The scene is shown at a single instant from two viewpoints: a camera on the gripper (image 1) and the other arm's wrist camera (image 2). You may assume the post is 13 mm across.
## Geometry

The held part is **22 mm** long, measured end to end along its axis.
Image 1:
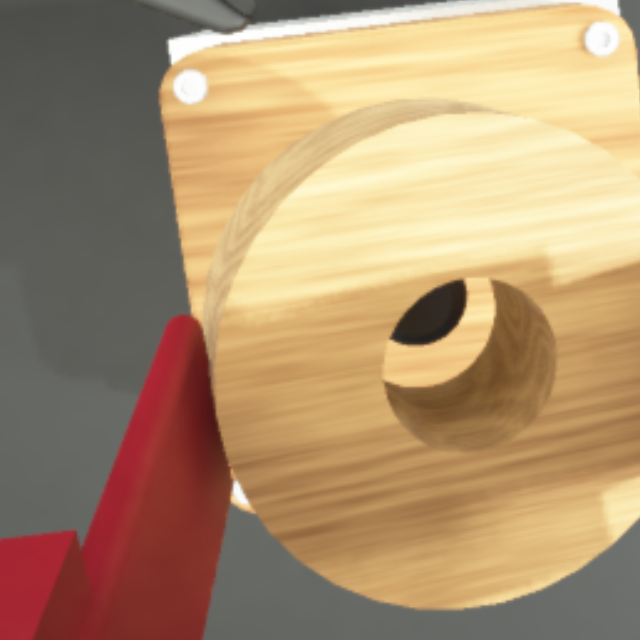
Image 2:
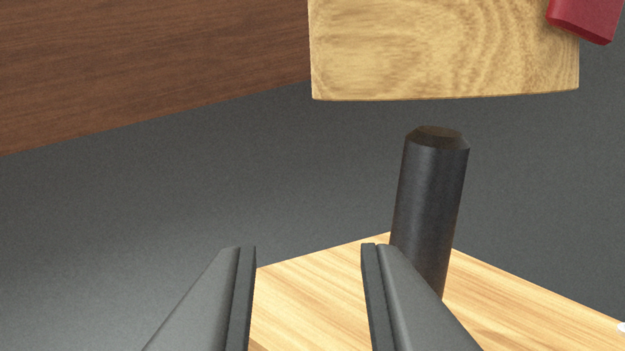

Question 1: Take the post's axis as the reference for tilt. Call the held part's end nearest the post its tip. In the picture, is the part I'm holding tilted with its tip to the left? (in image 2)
No
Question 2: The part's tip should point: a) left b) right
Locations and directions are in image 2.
a
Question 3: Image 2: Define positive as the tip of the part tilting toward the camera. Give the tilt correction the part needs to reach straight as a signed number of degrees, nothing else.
-7
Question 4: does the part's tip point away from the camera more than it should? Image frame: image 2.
no
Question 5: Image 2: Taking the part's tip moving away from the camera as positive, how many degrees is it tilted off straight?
-7°
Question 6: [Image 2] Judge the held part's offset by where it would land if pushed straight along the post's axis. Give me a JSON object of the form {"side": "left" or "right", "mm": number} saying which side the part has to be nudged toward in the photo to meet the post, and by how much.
{"side": "right", "mm": 0.9}
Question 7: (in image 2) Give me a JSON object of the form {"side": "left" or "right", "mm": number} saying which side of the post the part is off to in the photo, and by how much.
{"side": "left", "mm": 0.9}
